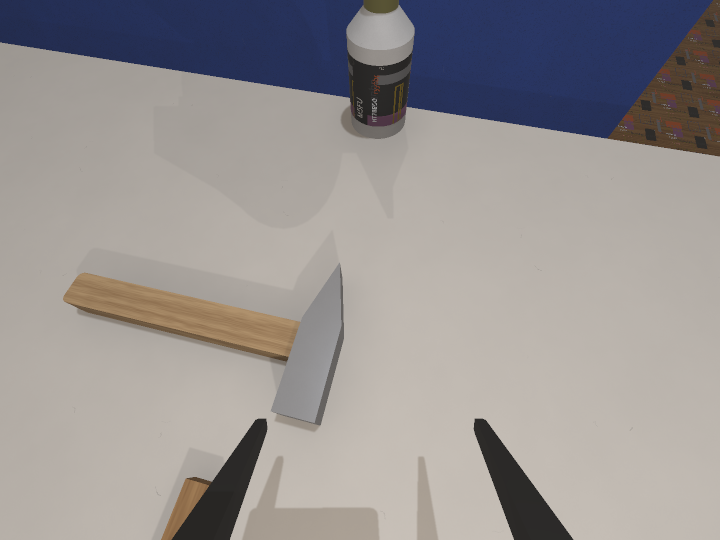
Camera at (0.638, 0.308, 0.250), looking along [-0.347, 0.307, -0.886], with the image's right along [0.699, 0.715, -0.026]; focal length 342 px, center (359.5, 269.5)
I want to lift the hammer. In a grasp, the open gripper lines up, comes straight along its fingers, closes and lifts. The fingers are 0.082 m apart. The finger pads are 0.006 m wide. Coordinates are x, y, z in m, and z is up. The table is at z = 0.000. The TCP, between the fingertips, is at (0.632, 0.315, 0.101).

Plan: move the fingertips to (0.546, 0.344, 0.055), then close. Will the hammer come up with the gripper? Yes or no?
No
